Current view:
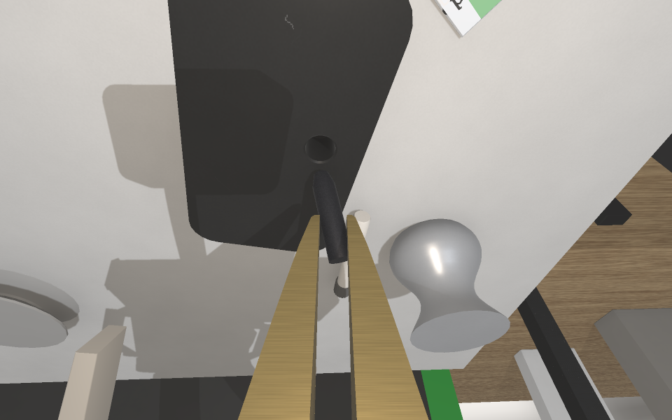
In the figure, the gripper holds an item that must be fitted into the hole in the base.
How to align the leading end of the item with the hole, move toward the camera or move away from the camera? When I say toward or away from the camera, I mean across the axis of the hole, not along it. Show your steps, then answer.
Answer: Tip at (321, 174), hole at (320, 149)
Gap along the axis ≈ 2.8 mm
Pushed straight in, it lands at (320, 169)
Its miss has a component of 19.8 px away from the camera
Scale that way ≈ 2.21 px/mm
Offset = 19.8 / 2.21 = 9.0 mm
Answer: toward
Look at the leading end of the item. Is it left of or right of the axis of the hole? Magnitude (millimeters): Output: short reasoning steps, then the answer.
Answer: Tip at (321, 174), hole at (320, 149)
Gap along the axis ≈ 2.8 mm
Pushed straight in, it lands at (320, 169)
Its miss has a component of 0.3 px right
Scale that way ≈ 2.69 px/mm
Offset = 0.3 / 2.69 = 0.1 mm
Answer: right, 0.1 mm
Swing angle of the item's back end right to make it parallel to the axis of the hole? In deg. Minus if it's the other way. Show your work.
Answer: Tip at (321, 174)
30 mm back along its center line: (338, 250)
If it were straight, that would be at (321, 235)
The difference has a component of 17.7 px right
At about 3.08 px/mm, that's 17.7 / 3.08 = 5.7 mm
Its back end leans asin(5.7 / 30) = 11° that way, so its tip points left
Answer: -11
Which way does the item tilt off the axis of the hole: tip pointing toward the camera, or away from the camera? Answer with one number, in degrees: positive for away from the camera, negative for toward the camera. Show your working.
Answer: If it were straight, the item would be seen about 38° from end-on
It's seen about 62° from end-on
Its back end leans 62 - 38 = 24° away from the camera, so its tip points toward the camera
Answer: -24
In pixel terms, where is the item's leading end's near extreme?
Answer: (321, 170)
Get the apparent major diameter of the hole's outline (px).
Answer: 30 px
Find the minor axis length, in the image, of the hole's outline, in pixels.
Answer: 26 px
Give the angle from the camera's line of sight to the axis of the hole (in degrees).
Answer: 34 degrees
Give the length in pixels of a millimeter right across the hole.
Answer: 2.8
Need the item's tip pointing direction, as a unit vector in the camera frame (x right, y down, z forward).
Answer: [-0.22, -0.91, 0.37]
